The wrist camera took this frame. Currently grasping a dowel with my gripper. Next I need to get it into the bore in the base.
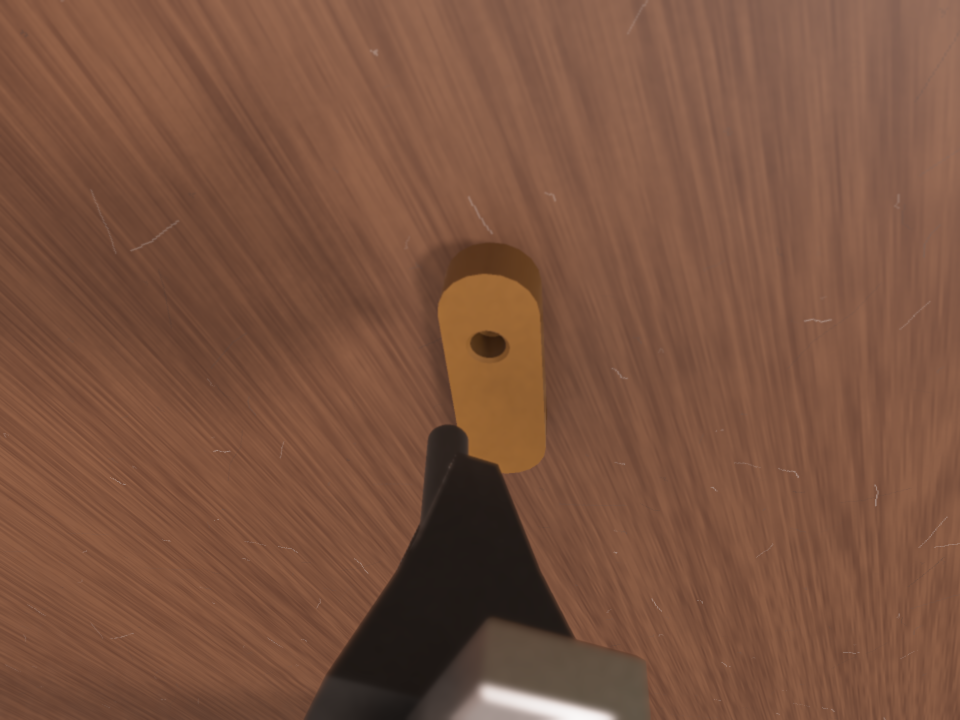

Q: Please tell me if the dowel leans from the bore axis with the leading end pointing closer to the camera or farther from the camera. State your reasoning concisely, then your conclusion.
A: Leading end at [448, 441]
10 mm back along its center line: [446, 472]
If it were straight, that would be at [440, 482]
The difference has a component of 9.0 px closer to the camera
At about 3.25 px/mm, that's 9.0 / 3.25 = 2.8 mm
Its back end leans asin(2.8 / 10) = 16° that way, so its leading end points farther from the camera
Answer: Farther
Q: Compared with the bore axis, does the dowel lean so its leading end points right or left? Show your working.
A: Leading end at [448, 441]
10 mm back along its center line: [446, 472]
If it were straight, that would be at [440, 482]
The difference has a component of 4.3 px right
At about 5.34 px/mm, that's 4.3 / 5.34 = 0.8 mm
Its back end leans asin(0.8 / 10) = 5° that way, so its leading end points left
Answer: Left
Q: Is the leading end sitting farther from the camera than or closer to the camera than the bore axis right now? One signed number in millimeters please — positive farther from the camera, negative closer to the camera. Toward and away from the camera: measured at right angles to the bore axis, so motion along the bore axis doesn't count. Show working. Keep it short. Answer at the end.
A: Leading end at [448, 441], bore at [487, 347]
Gap along the axis ≈ 28.9 mm
Pushed straight in, it lands at [464, 346]
Its miss has a component of 2.8 px farther from the camera
Scale that way ≈ 3.23 px/mm
Offset = 2.8 / 3.23 = 0.9 mm
Answer: 0.9
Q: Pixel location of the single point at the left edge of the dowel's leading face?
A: [427, 439]
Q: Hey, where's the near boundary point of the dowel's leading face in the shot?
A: [450, 424]
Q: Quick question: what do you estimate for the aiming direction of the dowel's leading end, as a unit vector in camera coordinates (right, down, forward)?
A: [-0.02, -0.46, 0.89]
